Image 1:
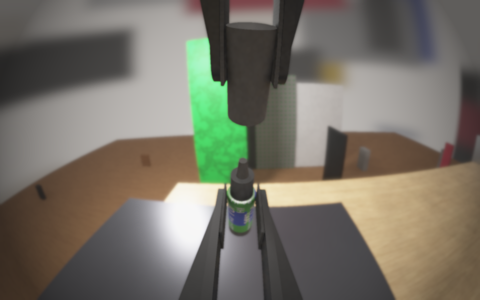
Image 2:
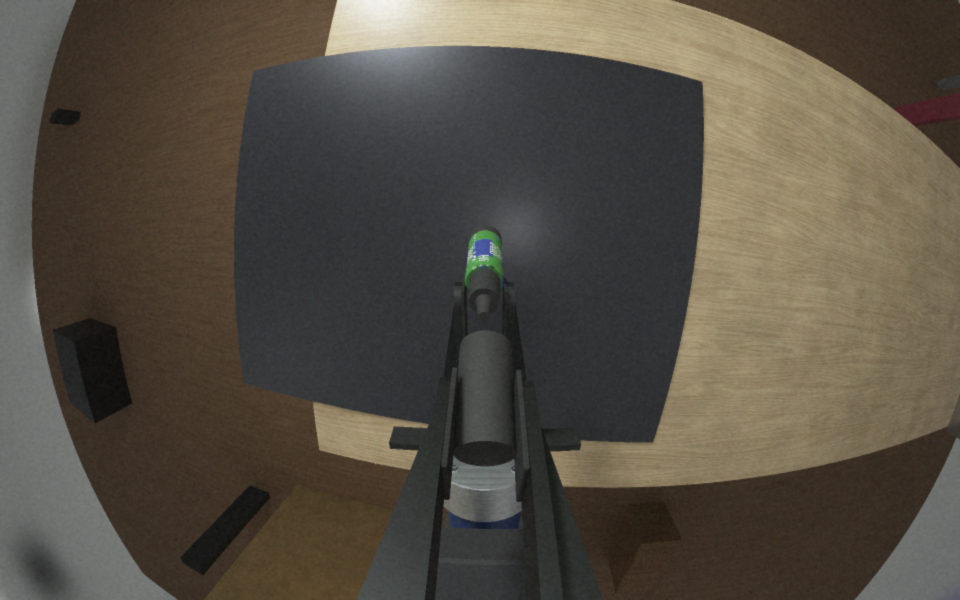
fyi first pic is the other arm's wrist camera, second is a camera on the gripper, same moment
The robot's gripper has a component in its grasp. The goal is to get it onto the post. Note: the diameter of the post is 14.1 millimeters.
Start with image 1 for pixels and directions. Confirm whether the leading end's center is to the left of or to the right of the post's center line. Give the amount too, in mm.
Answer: right, 1 mm
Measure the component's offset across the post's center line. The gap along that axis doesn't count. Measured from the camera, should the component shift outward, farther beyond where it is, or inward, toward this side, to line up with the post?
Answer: Inward
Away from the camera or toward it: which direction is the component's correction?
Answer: Toward the camera.
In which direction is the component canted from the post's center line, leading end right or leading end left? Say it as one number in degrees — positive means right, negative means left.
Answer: -1
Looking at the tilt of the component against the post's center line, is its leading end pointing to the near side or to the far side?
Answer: far side
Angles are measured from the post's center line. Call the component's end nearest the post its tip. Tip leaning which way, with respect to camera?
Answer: Away from the camera.
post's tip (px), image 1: (243, 160)
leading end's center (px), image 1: (246, 114)
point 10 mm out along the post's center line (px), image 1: (243, 144)
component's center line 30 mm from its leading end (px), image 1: (250, 47)
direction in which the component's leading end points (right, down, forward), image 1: [-0.03, 0.66, 0.75]
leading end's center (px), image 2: (485, 347)
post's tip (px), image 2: (483, 316)
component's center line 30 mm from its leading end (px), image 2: (485, 428)
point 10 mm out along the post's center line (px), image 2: (483, 332)
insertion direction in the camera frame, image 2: [0.02, -0.54, 0.84]
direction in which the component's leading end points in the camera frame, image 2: [0.01, -0.66, 0.75]
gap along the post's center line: 23 mm
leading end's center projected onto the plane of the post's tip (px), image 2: (486, 307)
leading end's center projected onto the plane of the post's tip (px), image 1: (244, 154)
